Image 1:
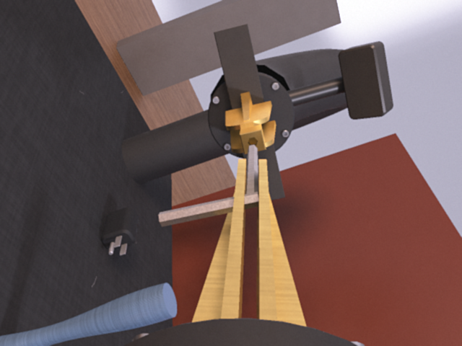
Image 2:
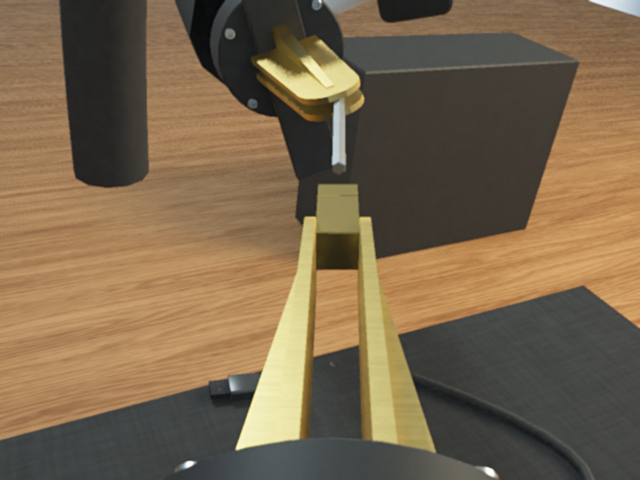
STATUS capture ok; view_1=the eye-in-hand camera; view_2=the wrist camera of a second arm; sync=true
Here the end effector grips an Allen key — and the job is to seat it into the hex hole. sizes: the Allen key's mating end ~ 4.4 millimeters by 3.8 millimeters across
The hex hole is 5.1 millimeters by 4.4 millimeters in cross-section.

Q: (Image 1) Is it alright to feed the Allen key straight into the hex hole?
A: Yes. It's lined up and straight, so slide it straight in.
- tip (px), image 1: (252, 149)
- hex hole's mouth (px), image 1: (252, 142)
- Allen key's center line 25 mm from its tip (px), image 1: (252, 161)
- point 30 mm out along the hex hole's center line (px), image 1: (252, 154)
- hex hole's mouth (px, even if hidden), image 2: (337, 201)
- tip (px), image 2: (338, 168)
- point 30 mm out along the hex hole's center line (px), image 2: (338, 153)
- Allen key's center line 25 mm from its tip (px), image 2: (339, 134)
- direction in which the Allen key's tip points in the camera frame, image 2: [-0.03, 0.55, -0.84]
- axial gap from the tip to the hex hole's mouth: 19.7 mm
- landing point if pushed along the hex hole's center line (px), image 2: (338, 201)
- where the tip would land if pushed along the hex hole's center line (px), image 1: (252, 141)
